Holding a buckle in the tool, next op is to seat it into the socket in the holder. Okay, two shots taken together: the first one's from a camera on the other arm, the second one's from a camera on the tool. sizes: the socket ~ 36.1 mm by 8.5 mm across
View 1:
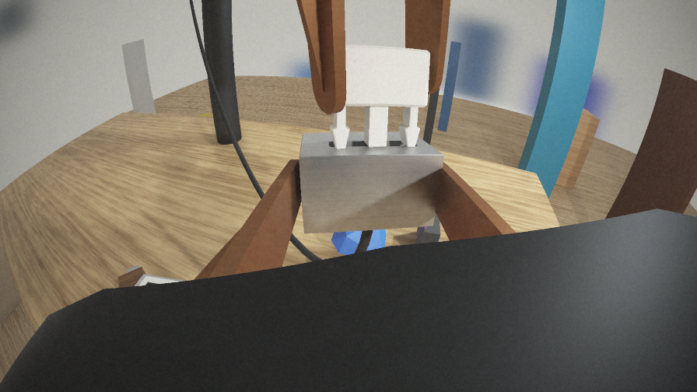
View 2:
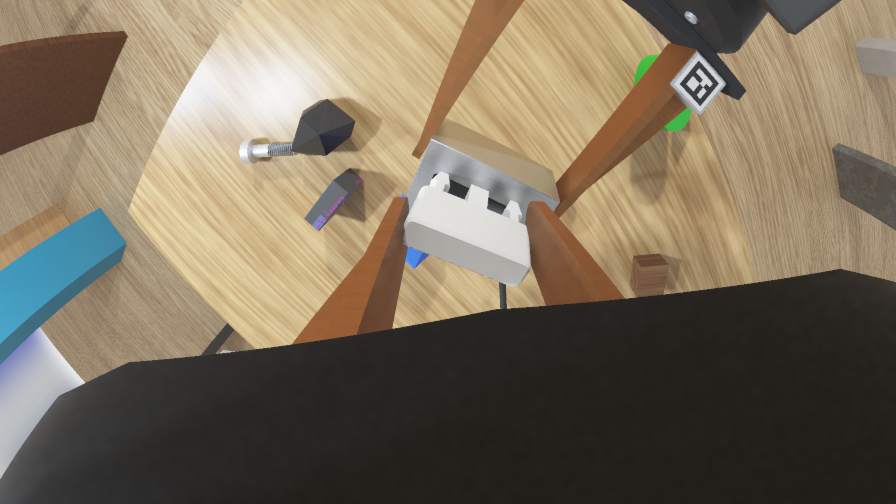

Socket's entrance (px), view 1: [373, 143]
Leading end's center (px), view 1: [374, 144]
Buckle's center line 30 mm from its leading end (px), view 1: [377, 68]
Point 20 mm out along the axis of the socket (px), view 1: [375, 94]
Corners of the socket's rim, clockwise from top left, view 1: [328, 141], [411, 140], [418, 146], [329, 147]
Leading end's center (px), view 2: [476, 195]
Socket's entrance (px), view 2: [473, 201]
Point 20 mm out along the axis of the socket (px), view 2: [468, 228]
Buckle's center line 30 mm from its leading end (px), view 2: [468, 239]
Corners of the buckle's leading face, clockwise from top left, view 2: [440, 171], [518, 203], [510, 219], [433, 188]
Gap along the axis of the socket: 0.0 cm
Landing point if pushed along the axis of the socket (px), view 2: [476, 195]
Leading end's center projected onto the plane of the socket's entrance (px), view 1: [374, 145]
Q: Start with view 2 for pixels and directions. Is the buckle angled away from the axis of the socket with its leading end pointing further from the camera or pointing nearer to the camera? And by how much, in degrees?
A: 0°
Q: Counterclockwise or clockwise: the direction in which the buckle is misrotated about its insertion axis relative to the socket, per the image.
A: counterclockwise
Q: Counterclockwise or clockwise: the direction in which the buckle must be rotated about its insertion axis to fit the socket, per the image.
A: clockwise
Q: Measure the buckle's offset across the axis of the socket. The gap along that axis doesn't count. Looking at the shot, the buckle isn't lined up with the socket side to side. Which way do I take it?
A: Left
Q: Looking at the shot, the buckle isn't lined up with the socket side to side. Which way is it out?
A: Right
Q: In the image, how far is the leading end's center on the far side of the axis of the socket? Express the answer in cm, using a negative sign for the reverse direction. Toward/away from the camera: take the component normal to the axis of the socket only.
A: -0.3
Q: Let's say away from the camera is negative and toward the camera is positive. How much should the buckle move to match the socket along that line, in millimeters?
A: -3 mm
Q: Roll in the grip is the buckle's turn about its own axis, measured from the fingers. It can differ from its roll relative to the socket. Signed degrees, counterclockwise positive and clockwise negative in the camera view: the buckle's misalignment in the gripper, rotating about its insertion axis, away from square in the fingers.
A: -19°
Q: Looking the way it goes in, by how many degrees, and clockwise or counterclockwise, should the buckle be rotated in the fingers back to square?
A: It should be rotated 19° counterclockwise back to square.
